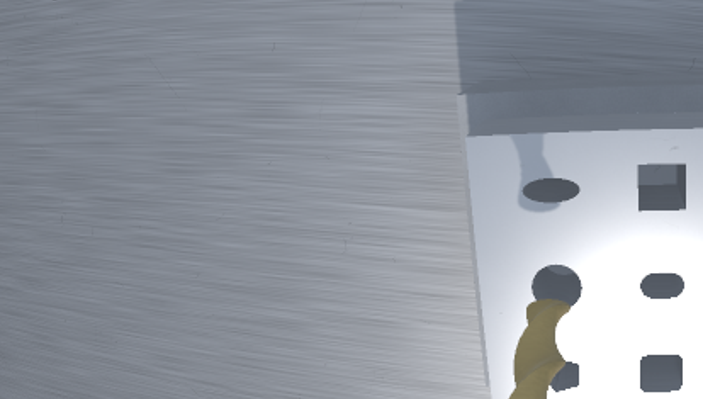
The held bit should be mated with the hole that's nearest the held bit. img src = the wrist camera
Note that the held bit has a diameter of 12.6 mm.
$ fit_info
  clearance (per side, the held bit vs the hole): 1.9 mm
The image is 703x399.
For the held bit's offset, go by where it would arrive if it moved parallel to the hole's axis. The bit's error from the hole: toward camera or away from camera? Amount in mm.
Toward camera, 5.9 mm.
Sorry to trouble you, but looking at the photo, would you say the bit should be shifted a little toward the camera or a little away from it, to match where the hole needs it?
away
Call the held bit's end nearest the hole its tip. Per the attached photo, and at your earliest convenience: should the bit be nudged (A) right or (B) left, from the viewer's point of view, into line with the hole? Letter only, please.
A
